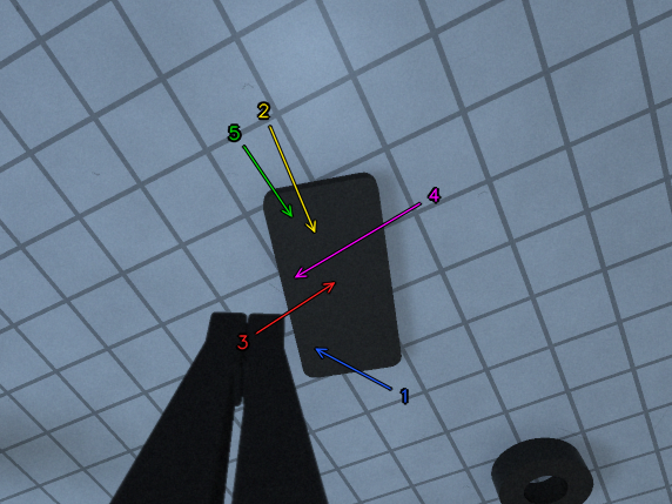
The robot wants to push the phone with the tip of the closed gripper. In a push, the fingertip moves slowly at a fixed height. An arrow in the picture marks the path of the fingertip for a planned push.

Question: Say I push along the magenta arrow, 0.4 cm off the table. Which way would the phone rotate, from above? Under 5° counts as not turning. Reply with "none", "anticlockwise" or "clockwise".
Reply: anticlockwise
